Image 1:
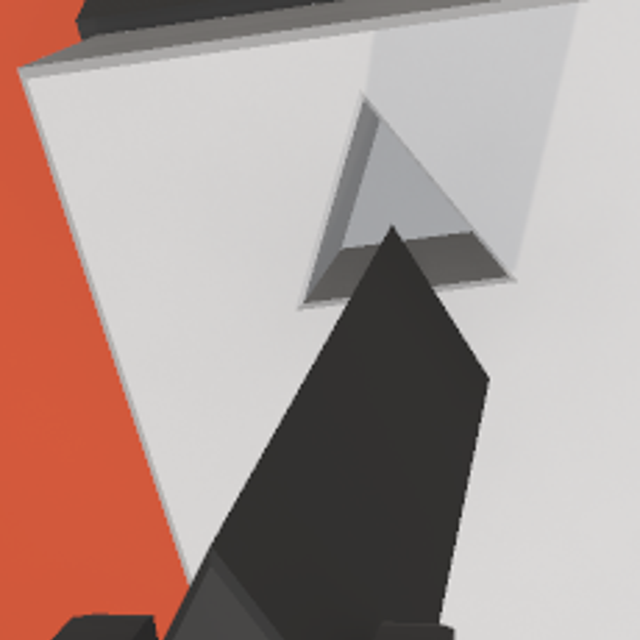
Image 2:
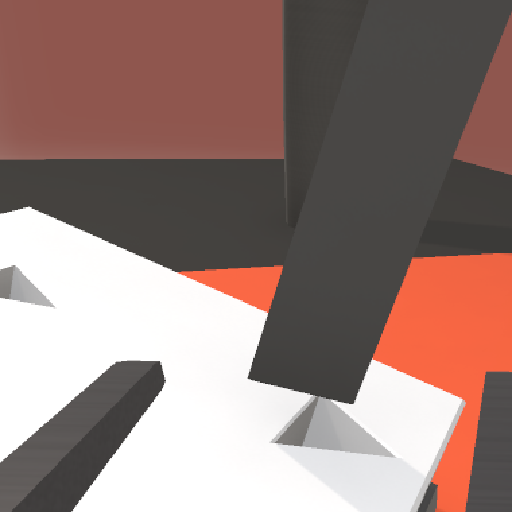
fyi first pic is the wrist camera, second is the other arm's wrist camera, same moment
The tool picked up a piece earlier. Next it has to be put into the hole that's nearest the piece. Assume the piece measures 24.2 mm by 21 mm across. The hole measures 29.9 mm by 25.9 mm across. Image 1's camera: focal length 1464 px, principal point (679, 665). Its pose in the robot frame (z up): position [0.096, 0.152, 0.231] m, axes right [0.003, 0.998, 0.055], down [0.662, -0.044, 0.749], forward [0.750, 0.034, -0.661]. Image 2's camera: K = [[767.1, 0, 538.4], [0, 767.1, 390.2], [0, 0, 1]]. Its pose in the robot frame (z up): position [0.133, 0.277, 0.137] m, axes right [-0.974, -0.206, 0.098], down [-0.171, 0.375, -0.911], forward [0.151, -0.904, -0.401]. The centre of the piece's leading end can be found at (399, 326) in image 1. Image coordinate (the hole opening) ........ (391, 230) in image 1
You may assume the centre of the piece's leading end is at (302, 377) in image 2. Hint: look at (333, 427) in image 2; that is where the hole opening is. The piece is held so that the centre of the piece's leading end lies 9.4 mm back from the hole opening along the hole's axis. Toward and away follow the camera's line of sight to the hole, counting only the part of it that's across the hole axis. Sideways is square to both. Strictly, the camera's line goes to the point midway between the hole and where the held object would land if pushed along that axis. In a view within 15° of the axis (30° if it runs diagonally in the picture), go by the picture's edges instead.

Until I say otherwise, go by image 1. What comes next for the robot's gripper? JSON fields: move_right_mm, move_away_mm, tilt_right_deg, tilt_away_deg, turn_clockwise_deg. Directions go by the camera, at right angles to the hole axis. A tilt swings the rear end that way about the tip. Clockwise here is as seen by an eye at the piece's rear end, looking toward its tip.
{"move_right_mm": -7.0, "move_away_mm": -8.3, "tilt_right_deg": -1, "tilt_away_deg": 2, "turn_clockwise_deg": -9}
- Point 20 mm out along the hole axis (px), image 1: (367, 269)
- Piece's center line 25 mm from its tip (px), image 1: (375, 383)
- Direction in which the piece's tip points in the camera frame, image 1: [-0.05, -0.48, 0.88]
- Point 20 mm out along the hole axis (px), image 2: (358, 358)
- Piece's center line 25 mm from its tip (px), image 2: (334, 287)
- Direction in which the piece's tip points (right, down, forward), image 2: [-0.42, 0.80, 0.43]
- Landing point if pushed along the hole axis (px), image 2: (291, 410)
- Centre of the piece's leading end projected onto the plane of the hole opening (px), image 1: (409, 306)
